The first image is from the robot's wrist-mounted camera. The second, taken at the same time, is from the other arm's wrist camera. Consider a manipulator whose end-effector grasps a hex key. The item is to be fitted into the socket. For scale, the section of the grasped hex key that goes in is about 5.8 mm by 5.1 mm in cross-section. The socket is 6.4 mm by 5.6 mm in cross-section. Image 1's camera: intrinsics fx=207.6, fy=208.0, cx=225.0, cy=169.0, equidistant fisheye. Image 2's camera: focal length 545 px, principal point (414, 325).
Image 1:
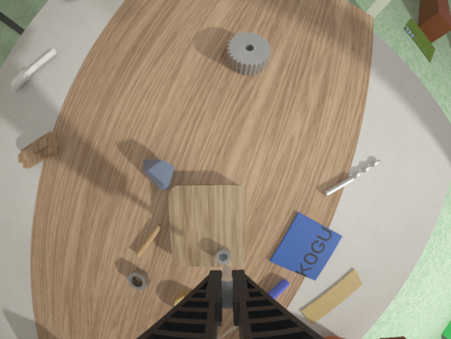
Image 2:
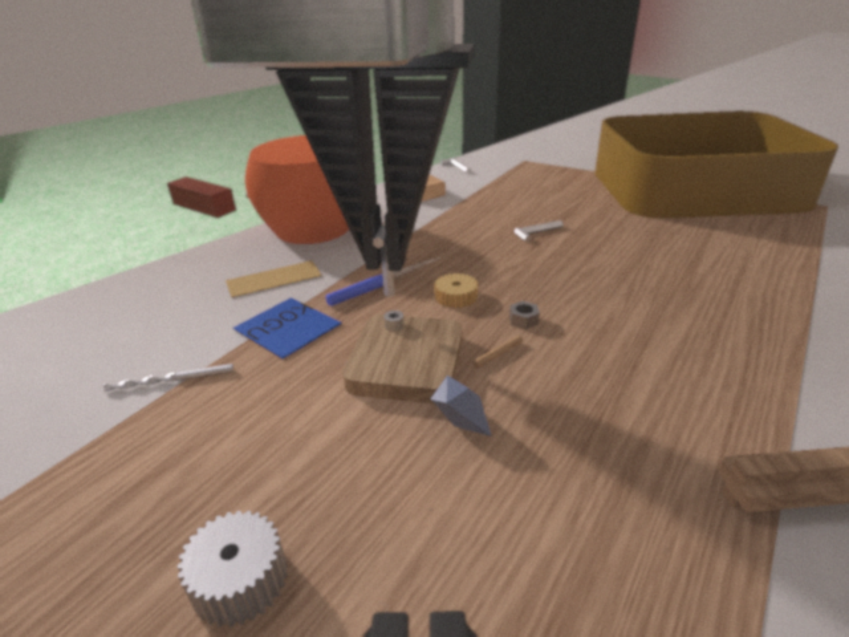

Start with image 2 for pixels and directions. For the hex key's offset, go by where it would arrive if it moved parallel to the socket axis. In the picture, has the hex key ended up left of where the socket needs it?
Yes
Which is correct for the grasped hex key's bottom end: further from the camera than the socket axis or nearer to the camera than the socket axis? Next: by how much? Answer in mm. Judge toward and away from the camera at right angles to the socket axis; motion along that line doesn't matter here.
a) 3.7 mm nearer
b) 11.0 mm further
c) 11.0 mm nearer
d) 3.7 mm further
d
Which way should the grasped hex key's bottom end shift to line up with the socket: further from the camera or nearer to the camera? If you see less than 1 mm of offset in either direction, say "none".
Nearer
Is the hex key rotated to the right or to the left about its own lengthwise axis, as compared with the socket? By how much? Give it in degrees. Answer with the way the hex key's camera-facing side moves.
Unclear from this view: somewhere between 24.0 deg left and 7.0 deg right. I'd look again from closer, or from another side.
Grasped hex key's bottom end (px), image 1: (226, 268)
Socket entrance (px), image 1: (223, 257)
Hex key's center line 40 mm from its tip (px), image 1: (227, 304)
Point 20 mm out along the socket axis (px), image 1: (223, 270)
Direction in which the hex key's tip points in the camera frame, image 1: [0.00, 0.02, 1.00]
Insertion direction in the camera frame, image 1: [0.00, 0.02, 1.00]
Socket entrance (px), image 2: (393, 315)
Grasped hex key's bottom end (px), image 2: (389, 294)
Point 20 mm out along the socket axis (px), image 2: (391, 284)
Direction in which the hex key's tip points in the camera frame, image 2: [0.04, 0.83, 0.56]
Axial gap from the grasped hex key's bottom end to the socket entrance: 11.6 mm
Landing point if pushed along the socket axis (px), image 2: (391, 312)
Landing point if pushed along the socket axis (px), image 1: (226, 261)
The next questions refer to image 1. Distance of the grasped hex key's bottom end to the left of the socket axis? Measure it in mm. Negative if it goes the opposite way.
-2.4
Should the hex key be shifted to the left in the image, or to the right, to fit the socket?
It should be shifted to the left.
